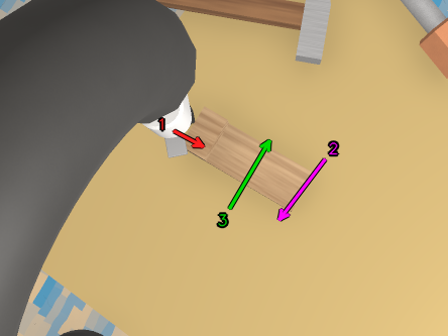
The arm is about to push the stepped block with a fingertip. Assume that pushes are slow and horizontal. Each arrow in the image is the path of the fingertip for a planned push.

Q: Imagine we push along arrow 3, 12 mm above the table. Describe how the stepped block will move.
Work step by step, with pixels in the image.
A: The push goes from (230, 207) to (269, 141).
In the image, it goes mostly up.
The center of mass is at (237, 154).
The push's line passes right of the center of mass.
Pushing up, right of the center of mass, turns it counterclockwise.
Answer: It slides, and turns counterclockwise by about 50° (seen from above).
